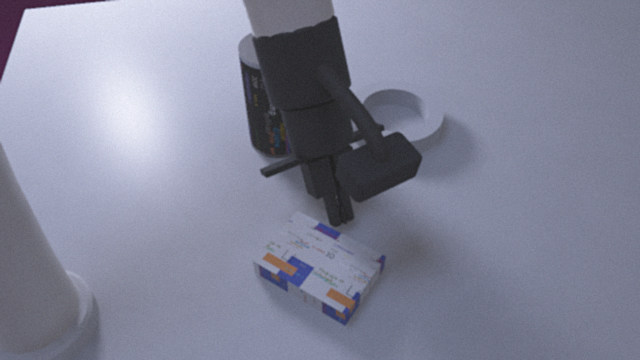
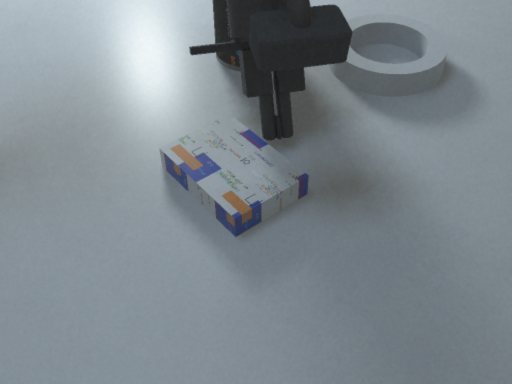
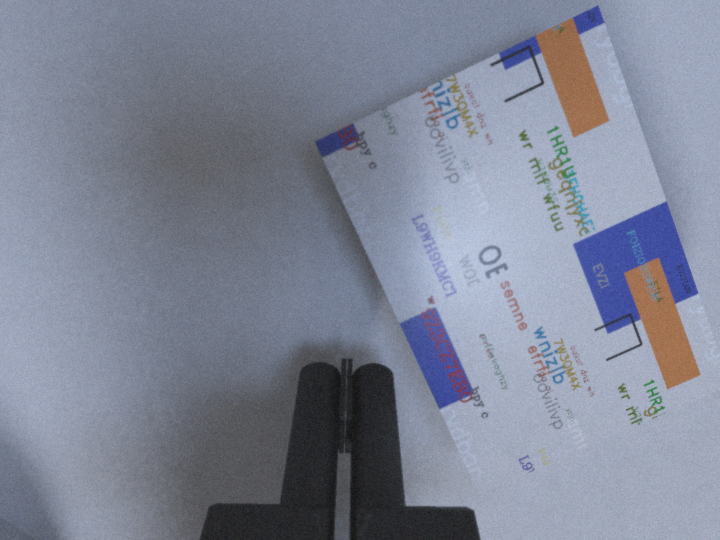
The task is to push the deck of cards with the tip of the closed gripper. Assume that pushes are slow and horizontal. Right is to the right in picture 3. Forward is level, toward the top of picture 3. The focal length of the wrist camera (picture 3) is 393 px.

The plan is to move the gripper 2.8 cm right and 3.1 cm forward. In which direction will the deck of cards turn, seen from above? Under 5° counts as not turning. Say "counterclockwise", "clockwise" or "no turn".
clockwise
